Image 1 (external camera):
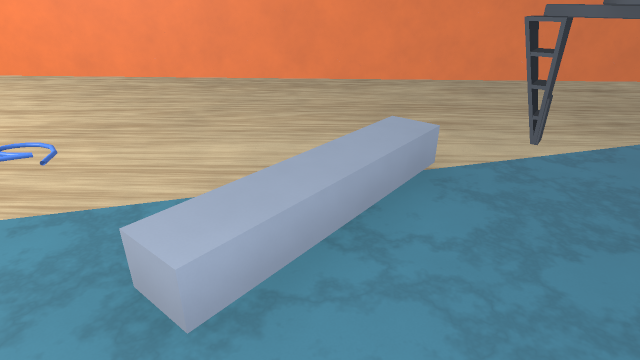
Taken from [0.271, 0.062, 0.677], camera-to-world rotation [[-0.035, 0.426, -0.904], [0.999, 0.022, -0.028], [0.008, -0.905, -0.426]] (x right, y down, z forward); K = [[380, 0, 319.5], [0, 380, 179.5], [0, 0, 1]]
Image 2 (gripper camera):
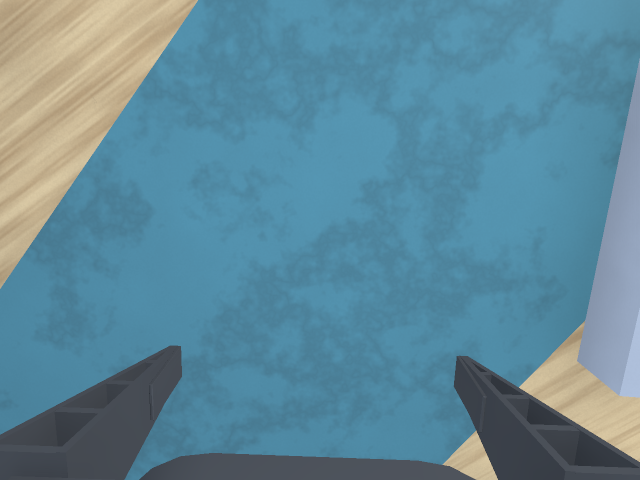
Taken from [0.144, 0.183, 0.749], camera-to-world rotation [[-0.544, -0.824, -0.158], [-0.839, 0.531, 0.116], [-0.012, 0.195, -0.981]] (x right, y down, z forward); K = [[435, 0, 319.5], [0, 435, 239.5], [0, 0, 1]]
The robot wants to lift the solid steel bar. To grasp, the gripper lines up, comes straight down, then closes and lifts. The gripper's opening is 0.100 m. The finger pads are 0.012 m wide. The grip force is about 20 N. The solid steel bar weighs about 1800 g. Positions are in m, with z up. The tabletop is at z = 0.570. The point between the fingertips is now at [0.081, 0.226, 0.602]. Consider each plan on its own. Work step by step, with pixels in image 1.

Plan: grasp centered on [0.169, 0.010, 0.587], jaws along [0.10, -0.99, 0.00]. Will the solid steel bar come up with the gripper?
Open fingertips: [29, 292] and [322, 281]
Their height above the table: 0.017 m
Way in: clear.
The fingers overlap it by 0.011 m from their tips.
They meet a corner or a slope.
That's too steep for friction to hold.
Answer: No.

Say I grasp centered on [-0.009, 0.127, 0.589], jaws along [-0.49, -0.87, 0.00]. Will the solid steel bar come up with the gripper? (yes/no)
Open fingertips: [358, 120] and [487, 142]
Their height above the table: 0.019 m
Way in: clear.
The fingers overlap it by 0.009 m from their tips.
They meet a corner or a slope.
That's too steep for friction to hold.
Answer: no
